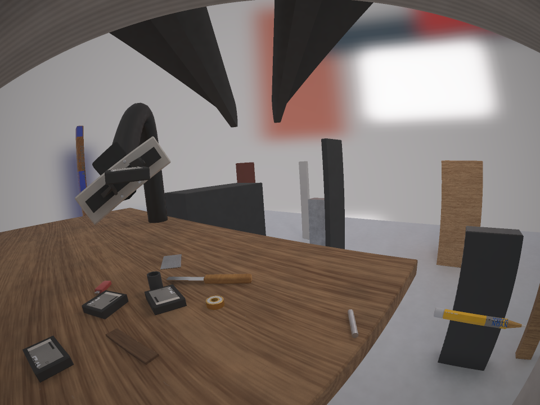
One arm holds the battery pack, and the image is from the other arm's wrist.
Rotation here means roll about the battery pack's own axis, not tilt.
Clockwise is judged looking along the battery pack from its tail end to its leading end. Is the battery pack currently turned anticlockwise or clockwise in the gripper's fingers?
Anticlockwise
